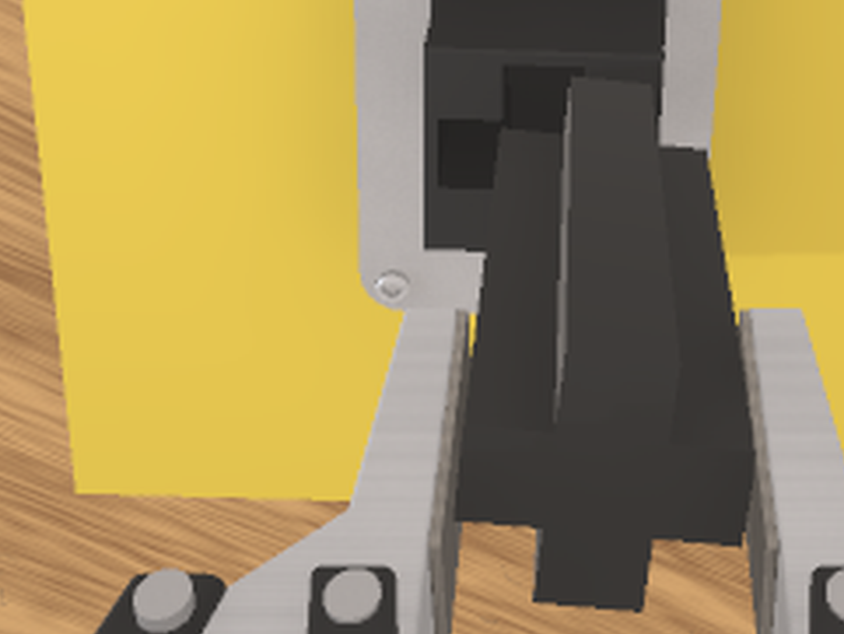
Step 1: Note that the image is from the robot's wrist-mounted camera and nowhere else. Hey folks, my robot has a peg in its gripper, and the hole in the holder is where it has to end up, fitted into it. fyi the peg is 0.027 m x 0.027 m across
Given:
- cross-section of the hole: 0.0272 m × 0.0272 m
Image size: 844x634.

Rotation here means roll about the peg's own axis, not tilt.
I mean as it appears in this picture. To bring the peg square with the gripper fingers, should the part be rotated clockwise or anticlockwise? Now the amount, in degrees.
7 deg anticlockwise
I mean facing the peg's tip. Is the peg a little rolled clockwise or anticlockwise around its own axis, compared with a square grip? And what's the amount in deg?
7 deg anticlockwise
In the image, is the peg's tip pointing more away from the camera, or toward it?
Away
